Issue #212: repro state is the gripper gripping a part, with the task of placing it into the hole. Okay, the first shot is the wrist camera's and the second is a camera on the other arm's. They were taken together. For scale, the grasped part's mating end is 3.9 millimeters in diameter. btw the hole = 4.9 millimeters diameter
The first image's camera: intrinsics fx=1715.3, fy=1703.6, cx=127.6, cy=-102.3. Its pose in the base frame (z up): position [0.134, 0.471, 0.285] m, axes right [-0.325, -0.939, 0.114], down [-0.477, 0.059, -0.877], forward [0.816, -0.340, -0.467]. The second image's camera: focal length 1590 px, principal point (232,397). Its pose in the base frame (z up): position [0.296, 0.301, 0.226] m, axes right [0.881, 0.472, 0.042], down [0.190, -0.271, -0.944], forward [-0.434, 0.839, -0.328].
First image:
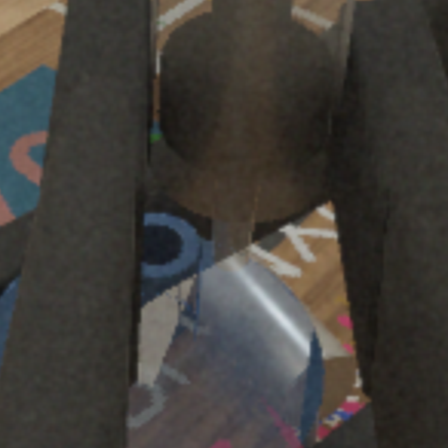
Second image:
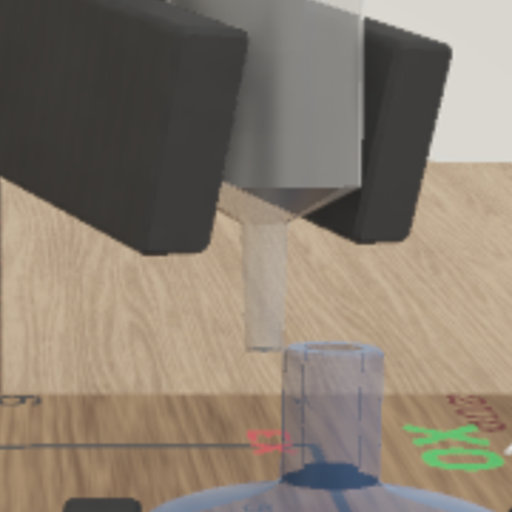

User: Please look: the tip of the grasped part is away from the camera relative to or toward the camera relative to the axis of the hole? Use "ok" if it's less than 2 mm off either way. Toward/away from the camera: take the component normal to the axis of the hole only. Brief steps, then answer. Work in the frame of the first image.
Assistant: The first image: tip at (230,258), hole at (156,244)
The second image: tip at (263,349), hole at (333,347)
Let g be the gap along the axis, d the offset away from the first image's camera, and s the offset to the right in the first image
s ≈ 6.7 mm
In the first image it looks -0.9 mm out along the axis: 0.68 g + 0.74 d - 0.02 s = -0.9
In the second image it looks -0.3 mm out along the axis: 0.99 g - 0.1 d - 0.09 s = -0.3
Solving: g = 0.2 mm, d = -1.2 mm
Answer: ok
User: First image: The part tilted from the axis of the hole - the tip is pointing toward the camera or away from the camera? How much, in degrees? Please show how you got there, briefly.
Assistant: Tip at (230,258)
20 mm back along its center line: (244,96)
If it were straight, that would be at (244,92)
The difference has a component of 3.8 px toward the camera
At about 8.23 px/mm, that's 3.8 / 8.23 = 0.5 mm
Its rear end leans asin(0.5 / 20) = 1° that way, so its tip points away from the camera
Answer: away, 1°
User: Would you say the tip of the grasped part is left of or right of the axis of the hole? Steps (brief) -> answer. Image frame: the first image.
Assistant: Tip at (230,258), hole at (156,244)
Gap along the axis ≈ 0.2 mm
Pushed straight in, it lands at (230,259)
Its miss has a component of 75.2 px right
Scale that way ≈ 11.22 px/mm
Offset = 75.2 / 11.22 = 6.7 mm
Answer: right
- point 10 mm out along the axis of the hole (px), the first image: (159,165)
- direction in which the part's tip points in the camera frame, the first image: [-0.02, 0.79, 0.61]
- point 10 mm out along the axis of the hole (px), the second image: (336,228)
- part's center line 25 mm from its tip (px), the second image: (264,38)
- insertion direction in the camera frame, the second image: [-0.01, 0.99, 0.17]
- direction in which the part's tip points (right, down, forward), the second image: [0.00, 0.99, 0.15]
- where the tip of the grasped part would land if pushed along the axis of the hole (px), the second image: (263,351)
